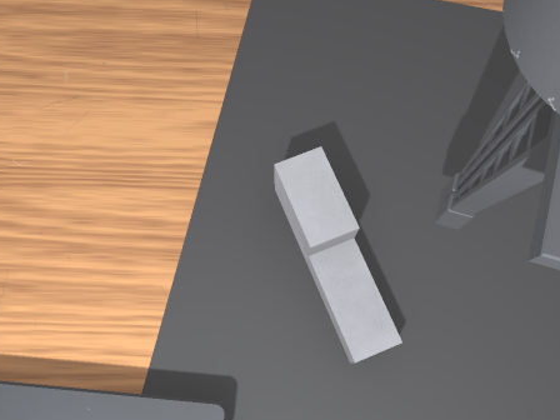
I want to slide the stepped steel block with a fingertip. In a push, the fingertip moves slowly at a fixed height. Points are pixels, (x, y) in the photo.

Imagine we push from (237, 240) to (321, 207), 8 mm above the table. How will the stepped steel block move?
It slides, and turns clockwise by about 25° (seen from above).
